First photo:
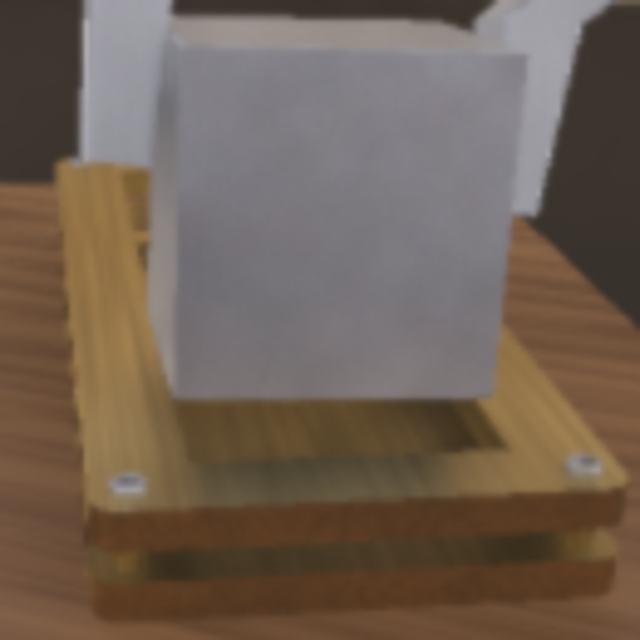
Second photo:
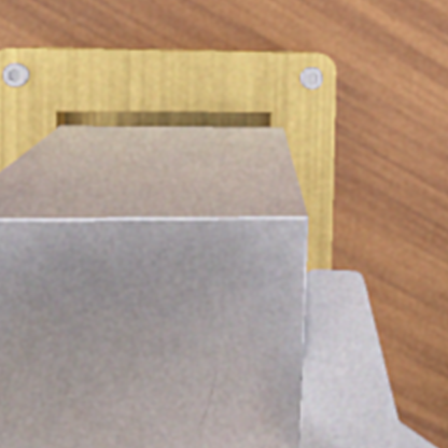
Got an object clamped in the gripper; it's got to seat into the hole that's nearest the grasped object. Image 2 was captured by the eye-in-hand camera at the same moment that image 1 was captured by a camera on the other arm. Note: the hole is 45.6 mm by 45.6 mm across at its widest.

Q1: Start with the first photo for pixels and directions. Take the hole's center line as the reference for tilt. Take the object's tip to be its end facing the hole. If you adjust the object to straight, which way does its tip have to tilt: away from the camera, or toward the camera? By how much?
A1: Away from the camera, 5.1 degrees
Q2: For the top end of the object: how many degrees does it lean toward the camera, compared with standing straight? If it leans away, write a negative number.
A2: -5.1°
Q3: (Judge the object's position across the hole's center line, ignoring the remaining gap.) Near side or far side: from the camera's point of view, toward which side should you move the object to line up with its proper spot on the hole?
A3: Near side
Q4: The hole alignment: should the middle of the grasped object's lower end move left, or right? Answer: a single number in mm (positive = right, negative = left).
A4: 2
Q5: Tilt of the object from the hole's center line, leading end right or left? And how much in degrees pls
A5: left, 0.9°
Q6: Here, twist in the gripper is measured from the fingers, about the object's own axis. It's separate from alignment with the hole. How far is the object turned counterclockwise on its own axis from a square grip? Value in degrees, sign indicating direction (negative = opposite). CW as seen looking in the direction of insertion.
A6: 0.7
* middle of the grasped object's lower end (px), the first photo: (306, 352)
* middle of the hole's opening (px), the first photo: (320, 391)
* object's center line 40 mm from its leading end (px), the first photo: (321, 83)
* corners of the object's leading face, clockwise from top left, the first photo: (147, 313), (414, 312), (492, 399), (173, 401)
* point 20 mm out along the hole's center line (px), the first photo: (326, 266)
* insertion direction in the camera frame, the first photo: [-0.01, 0.90, 0.43]
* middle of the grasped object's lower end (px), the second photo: (173, 231)
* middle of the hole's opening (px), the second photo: (165, 215)
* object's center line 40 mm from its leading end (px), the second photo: (138, 351)
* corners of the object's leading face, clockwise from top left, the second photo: (60, 125), (283, 127), (277, 329), (63, 335)
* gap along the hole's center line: 6 mm
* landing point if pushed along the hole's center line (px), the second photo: (175, 222)
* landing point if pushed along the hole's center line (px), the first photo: (304, 387)
